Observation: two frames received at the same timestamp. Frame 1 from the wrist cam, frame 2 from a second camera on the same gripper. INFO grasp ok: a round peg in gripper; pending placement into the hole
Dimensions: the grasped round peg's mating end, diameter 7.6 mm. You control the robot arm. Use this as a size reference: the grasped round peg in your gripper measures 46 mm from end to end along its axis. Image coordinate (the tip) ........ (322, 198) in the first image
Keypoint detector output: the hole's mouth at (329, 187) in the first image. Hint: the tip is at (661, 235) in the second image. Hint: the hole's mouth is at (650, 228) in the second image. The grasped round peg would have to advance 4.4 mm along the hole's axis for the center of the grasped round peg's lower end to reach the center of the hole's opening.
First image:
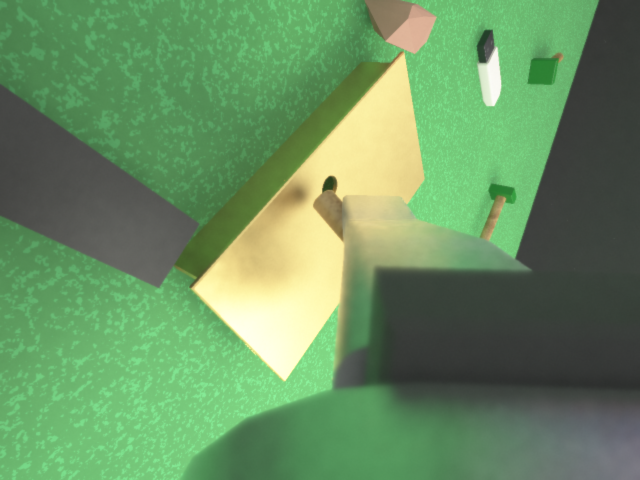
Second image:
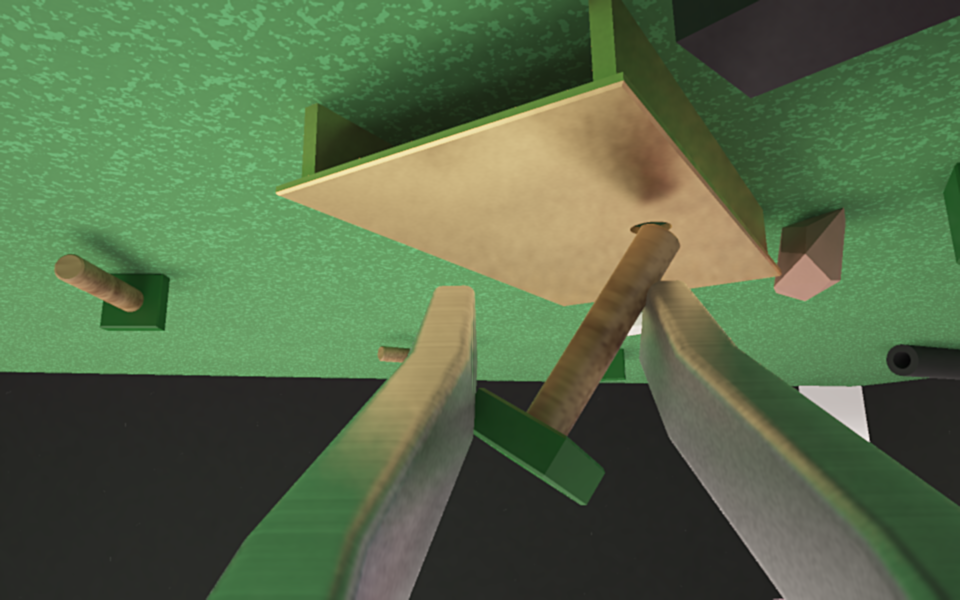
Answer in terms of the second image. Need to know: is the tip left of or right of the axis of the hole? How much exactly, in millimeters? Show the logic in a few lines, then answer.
Tip at (661, 235), hole at (650, 228)
Gap along the axis ≈ 4.4 mm
Pushed straight in, it lands at (659, 211)
Its miss has a component of 10.2 px right
Scale that way ≈ 5.68 px/mm
Offset = 10.2 / 5.68 = 1.8 mm
Final answer: Right, 1.8 mm

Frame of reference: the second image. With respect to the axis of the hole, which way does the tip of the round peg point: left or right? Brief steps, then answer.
Tip at (661, 235)
30 mm back along its center line: (573, 380)
If it were straight, that would be at (676, 409)
The difference has a component of 99.0 px left
At about 6.19 px/mm, that's 99.0 / 6.19 = 16.0 mm
Its tail end leans asin(16.0 / 30) = 32° that way, so its tip points right
Final answer: Right

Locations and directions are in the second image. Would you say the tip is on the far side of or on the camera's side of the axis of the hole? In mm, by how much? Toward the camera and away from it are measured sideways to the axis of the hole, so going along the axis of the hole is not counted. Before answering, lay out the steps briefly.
The second image: tip at (661, 235), hole at (650, 228)
The first image: tip at (322, 198), hole at (329, 187)
Let g be the gap along the axis, d the offset away from the second image's camera, and s the offset to the right in the second image
s ≈ 1.8 mm
In the second image it looks 1.4 mm out along the axis: 0.95 g + 0.31 d = 1.4
In the first image it looks 3.5 mm across the axis (down is positive): -0.56 d - 0.83 s = 3.5
Solving: g = 4.4 mm, d = -8.9 mm
Final answer: Camera's side, 8.9 mm

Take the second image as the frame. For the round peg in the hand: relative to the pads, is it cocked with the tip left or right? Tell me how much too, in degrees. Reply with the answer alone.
Right, 34°
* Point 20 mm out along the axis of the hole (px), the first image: (384, 201)
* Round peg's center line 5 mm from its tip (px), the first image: (332, 210)
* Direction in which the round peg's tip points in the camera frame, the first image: [-0.61, -0.74, 0.27]
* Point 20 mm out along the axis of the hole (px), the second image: (659, 332)
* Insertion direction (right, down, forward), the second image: [-0.01, -0.97, 0.23]
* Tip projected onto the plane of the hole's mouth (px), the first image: (310, 195)

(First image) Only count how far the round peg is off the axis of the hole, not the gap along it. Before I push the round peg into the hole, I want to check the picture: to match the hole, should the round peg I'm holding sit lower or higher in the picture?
higher

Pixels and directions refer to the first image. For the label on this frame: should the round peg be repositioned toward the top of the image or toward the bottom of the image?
Top
